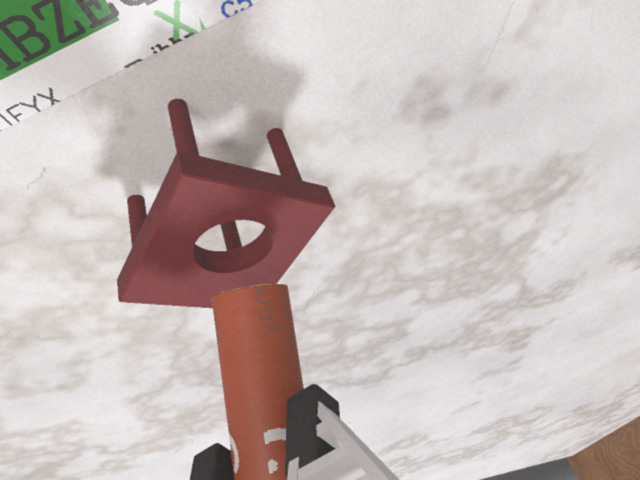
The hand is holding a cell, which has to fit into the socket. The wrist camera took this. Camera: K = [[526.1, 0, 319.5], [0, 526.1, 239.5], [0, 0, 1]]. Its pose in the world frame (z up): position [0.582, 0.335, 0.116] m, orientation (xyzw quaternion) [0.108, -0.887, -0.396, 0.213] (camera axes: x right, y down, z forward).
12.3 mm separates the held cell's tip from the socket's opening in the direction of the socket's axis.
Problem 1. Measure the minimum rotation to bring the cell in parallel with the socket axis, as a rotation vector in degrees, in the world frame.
[27, 5, 0]
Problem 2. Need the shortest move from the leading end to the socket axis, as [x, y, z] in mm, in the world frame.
[1.8, -1.2, 0.0]
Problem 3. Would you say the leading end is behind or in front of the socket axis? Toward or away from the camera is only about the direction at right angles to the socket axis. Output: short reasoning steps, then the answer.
Leading end at [249, 290], socket at [233, 248]
Gap along the axis ≈ 12.3 mm
Pushed straight in, it lands at [239, 251]
Its miss has a component of 4.5 px away from the viewer
Scale that way ≈ 2.47 px/mm
Offset = 4.5 / 2.47 = 1.8 mm
So: Behind
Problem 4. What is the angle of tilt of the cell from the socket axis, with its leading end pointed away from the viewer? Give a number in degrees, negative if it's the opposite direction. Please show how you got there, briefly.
If it were straight, the cell would be seen about 56° from end-on
It's seen about 83° from end-on
Its rear end leans 83 - 56 = 27° away from the viewer, so its leading end points toward the viewer
So: -27
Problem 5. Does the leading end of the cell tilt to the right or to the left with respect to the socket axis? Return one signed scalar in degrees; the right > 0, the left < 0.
7
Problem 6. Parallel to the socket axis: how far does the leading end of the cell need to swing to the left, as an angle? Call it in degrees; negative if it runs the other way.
7
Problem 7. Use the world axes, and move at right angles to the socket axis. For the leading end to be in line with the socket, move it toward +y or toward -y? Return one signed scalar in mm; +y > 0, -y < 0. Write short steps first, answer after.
Move to the right ≈ -1.1 mm, along [-0.91, -0.41, 0.00]
Move away from the viewer ≈ -1.8 mm, along [-0.41, 0.91, 0.00]
y: -1.1 × -0.41 + -1.8 × 0.91 = -1.2 mm
So: -1.2
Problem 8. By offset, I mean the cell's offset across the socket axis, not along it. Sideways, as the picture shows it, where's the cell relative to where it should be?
Too far right
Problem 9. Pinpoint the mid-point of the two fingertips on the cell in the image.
[263, 430]
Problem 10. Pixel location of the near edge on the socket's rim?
[226, 222]
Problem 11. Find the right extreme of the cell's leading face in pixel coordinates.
[287, 284]
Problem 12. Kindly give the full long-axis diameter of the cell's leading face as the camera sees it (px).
77
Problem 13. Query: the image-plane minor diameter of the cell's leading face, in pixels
9
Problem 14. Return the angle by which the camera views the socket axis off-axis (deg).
51
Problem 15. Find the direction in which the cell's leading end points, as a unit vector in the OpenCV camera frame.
[-0.17, -0.97, 0.19]
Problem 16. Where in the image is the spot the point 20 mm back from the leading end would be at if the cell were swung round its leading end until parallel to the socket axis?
[269, 365]
